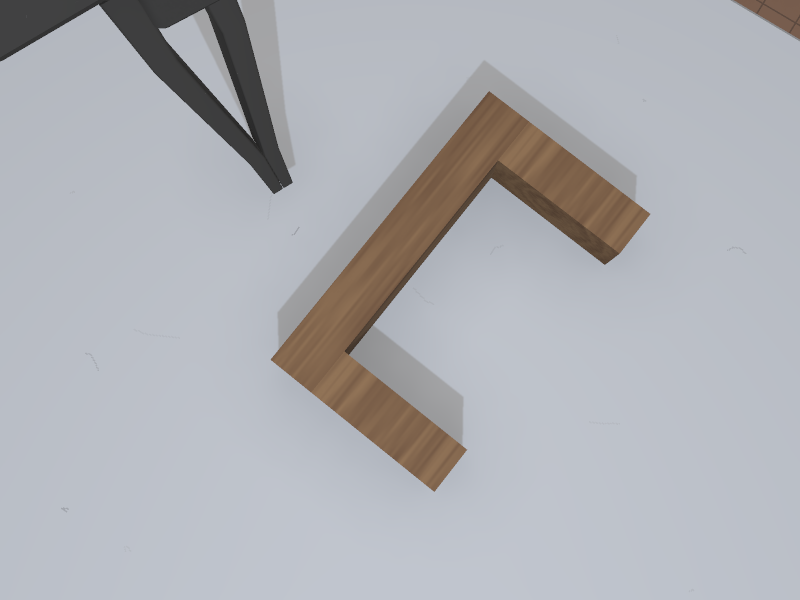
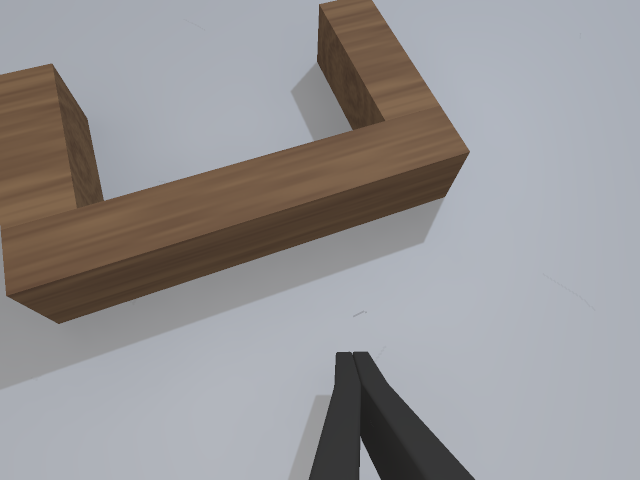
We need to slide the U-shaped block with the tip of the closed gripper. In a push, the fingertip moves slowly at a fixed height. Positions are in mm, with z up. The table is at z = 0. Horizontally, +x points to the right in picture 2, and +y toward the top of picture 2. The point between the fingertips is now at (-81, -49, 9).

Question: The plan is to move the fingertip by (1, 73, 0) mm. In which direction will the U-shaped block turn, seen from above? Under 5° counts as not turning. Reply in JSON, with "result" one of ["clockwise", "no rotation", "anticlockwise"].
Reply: {"result": "anticlockwise"}

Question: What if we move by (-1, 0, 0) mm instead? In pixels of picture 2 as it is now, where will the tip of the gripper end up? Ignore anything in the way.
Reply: (349, 377)

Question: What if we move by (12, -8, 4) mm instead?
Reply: (398, 407)
